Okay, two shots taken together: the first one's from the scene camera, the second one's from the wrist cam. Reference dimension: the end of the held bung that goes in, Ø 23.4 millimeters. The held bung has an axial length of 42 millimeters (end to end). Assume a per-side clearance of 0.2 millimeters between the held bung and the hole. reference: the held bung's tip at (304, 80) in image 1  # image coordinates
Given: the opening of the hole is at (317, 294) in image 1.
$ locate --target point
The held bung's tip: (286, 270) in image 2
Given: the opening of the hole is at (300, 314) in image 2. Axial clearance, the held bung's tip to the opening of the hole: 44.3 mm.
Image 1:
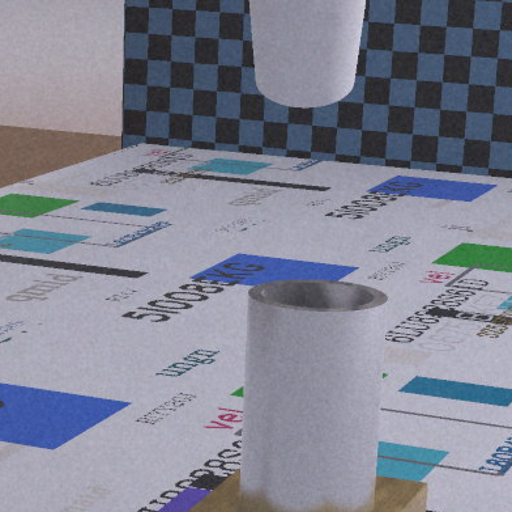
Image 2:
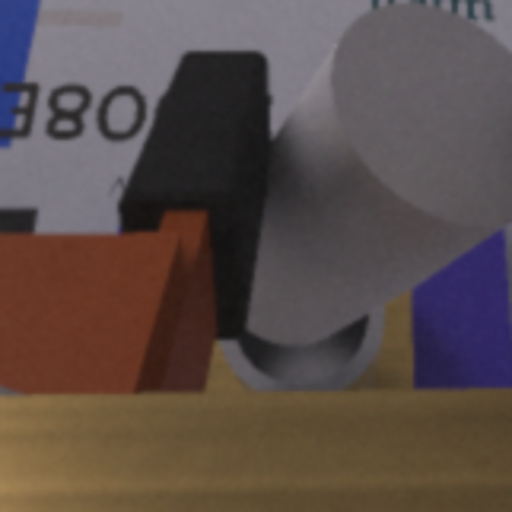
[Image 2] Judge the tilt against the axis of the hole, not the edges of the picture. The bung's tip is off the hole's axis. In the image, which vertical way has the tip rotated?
Down
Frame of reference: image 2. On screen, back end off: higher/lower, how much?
Higher, 7°
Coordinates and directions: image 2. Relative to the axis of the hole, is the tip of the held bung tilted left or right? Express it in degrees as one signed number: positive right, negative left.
-25
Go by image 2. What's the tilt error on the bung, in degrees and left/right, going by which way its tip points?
25° left
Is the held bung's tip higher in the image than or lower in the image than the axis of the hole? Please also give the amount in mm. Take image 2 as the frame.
5 mm lower
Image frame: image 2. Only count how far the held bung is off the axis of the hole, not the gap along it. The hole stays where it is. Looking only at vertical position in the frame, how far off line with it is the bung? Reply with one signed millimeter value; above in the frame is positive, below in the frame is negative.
-5 mm
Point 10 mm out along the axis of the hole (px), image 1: (320, 248)
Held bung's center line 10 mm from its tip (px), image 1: (306, 37)
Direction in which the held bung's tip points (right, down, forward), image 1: [0.04, 0.71, 0.70]
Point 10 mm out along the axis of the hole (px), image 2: (297, 299)
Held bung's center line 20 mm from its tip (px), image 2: (351, 205)
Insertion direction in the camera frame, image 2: [-0.02, 0.43, 0.90]
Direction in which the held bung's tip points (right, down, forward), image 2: [-0.44, 0.49, 0.75]
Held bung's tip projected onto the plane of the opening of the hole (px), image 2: (302, 344)
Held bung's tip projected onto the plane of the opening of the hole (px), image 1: (294, 292)
